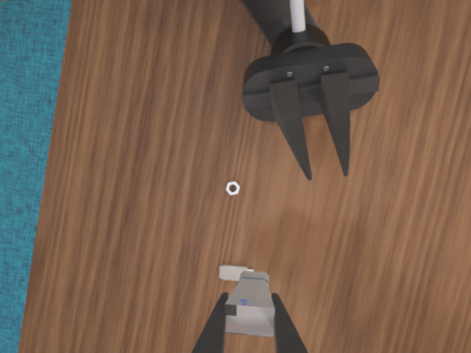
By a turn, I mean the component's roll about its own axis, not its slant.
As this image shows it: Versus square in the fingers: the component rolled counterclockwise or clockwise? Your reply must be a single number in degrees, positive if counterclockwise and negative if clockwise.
0

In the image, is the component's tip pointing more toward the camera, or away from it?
Away

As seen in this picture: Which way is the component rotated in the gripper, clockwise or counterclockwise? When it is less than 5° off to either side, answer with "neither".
neither
